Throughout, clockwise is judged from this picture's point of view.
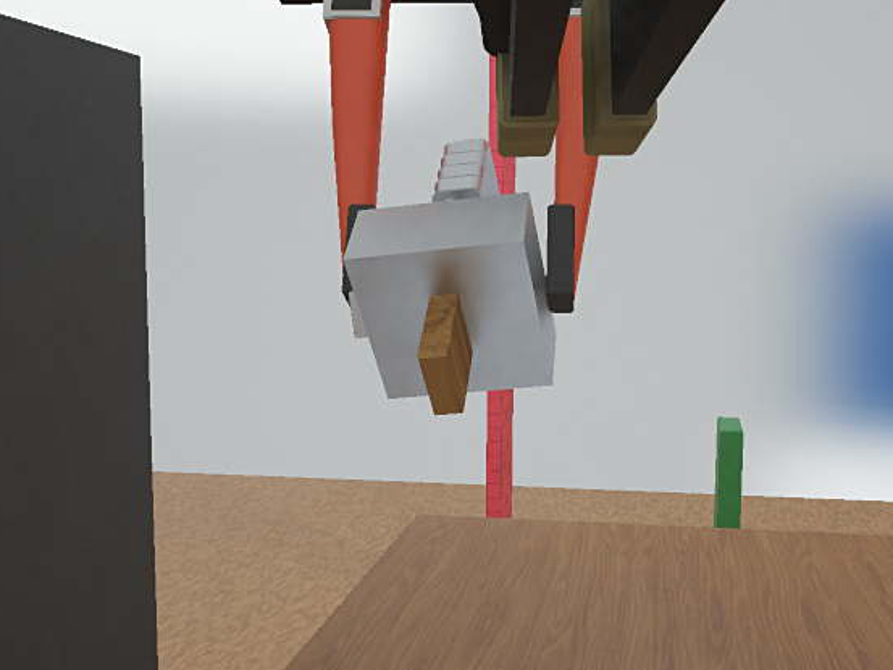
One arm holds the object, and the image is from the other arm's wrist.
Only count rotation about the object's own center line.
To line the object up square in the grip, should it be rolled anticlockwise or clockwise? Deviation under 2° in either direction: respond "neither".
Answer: clockwise
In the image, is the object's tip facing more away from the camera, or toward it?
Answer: toward
